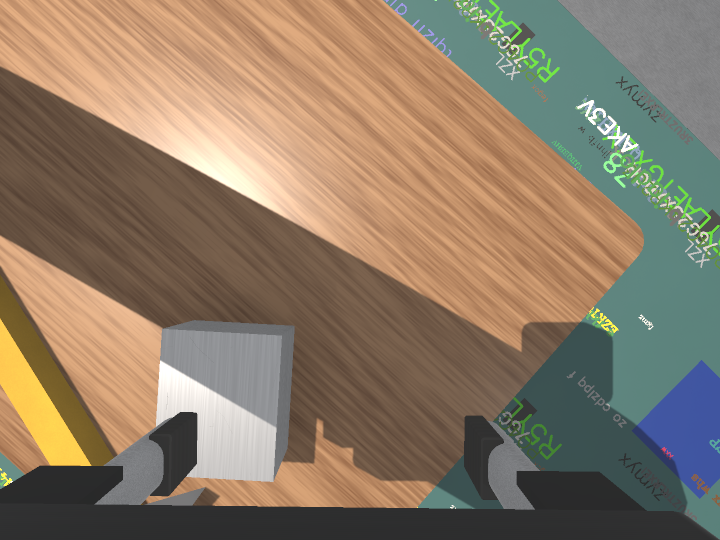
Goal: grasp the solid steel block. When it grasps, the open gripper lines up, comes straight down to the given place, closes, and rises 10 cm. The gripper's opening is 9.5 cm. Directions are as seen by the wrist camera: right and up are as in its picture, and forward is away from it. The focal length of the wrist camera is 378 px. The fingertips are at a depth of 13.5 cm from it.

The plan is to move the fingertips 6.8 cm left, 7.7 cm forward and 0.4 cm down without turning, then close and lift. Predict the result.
It's held firmly, and lifts cleanly.

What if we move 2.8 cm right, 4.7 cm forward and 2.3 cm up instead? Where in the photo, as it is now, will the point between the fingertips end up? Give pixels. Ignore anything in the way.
(396, 347)

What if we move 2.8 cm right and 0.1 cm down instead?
(410, 442)
